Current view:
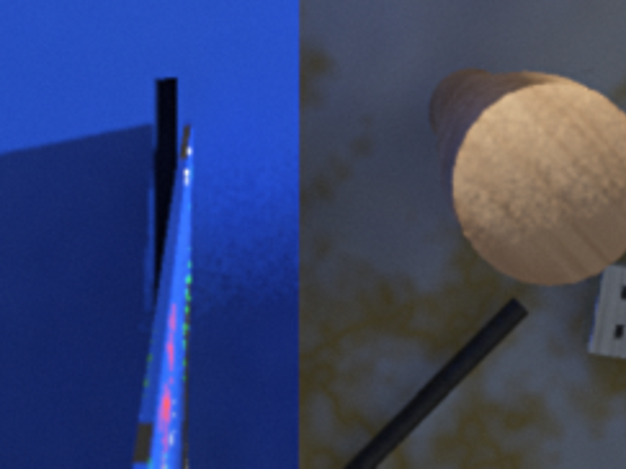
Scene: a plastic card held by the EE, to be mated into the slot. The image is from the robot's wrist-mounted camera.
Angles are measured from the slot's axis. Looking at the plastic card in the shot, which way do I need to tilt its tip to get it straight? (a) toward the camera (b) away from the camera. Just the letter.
a
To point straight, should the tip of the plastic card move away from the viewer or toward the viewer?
toward
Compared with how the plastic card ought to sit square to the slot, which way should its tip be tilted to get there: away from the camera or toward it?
Toward it
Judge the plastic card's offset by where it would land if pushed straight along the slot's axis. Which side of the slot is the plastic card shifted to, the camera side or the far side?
The far side, 3.6 mm.
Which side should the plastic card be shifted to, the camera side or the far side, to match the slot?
The camera side, 3.6 mm.
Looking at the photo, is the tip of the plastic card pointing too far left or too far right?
It's pointing too far right.
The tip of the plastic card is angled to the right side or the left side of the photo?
It is angled to the right side.
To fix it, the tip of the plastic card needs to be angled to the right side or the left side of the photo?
It needs to be angled to the left side.
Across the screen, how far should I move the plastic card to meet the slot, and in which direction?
2.4 mm to the left
